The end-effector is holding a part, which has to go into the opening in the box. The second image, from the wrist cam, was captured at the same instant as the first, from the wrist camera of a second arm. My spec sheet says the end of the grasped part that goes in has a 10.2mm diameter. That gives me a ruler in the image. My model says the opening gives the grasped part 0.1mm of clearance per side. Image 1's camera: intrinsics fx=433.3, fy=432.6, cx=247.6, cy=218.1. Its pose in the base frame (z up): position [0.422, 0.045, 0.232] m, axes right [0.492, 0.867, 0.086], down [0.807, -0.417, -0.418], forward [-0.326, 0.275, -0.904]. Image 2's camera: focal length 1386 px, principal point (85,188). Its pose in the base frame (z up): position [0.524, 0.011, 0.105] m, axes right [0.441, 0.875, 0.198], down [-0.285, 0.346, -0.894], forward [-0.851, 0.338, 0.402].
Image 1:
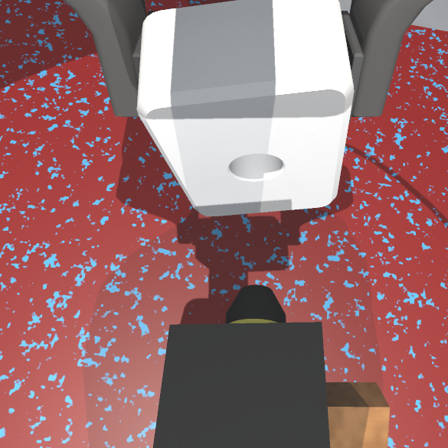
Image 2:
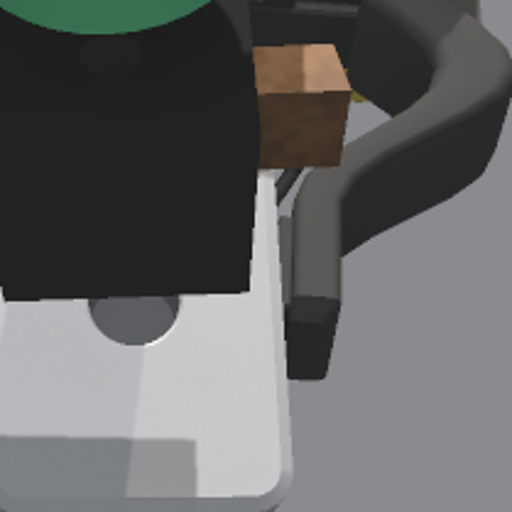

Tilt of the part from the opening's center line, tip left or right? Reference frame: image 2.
right
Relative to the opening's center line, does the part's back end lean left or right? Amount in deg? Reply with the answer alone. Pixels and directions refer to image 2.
left, 3.6 deg
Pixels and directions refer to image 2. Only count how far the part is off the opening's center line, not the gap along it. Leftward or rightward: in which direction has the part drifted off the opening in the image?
Leftward
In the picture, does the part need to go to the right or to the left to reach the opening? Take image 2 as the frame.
It needs to go to the right.
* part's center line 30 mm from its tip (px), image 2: (113,35)
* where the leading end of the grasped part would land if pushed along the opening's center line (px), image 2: (123,306)
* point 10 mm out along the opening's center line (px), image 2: (135,272)
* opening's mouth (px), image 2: (134,300)
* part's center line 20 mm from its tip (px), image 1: (253,413)
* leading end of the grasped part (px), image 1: (256,291)
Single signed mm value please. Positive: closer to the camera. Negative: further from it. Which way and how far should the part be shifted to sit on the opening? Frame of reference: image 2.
-0.8
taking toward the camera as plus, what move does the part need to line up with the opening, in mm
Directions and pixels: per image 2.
-0.8 mm
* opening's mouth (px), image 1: (256,168)
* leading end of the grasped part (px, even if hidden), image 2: (126,233)
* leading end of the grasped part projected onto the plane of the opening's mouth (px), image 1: (250,170)
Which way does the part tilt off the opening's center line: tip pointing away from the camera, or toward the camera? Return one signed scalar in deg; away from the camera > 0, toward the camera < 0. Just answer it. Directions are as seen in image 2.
-11.8
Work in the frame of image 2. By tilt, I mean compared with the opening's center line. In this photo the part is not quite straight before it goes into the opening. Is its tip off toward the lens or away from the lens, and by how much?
Toward the lens, 11.8°
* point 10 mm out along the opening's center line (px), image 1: (258,215)
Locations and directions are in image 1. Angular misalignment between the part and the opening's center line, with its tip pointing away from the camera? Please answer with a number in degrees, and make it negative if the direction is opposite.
11.8
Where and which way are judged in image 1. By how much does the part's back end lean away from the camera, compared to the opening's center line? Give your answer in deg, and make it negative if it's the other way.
-11.8
